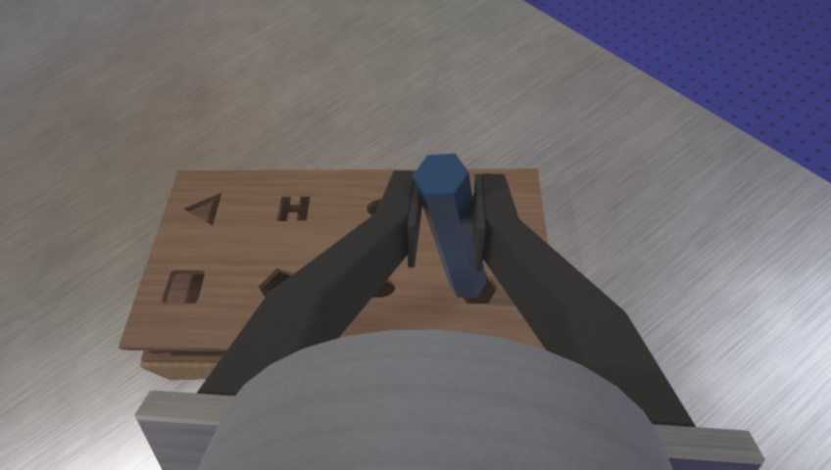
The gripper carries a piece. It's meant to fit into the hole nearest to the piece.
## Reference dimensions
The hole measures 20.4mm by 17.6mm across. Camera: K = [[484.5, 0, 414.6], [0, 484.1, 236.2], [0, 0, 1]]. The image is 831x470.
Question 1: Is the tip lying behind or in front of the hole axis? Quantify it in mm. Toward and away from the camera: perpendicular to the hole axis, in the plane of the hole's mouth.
in front, 5.6 mm
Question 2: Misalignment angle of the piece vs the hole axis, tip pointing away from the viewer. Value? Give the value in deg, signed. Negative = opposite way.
4
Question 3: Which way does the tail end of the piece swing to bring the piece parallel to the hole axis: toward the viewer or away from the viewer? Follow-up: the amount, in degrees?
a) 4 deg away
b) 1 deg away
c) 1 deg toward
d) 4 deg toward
a
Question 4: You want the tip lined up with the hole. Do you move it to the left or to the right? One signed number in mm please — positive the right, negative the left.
4.7
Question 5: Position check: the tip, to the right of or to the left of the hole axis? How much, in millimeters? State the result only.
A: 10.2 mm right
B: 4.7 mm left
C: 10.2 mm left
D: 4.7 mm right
B
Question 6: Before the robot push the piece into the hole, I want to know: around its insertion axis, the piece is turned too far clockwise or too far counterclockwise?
Too far clockwise
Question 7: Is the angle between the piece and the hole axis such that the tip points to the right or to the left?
right
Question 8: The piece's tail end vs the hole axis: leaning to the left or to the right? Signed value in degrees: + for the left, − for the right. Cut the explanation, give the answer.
8
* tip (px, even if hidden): (467, 282)
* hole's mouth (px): (476, 287)
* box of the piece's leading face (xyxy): [450, 268, 484, 297]
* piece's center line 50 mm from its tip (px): (454, 231)
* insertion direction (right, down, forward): [0.03, 0.51, 0.86]
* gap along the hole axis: 15.4 mm
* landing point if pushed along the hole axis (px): (465, 296)
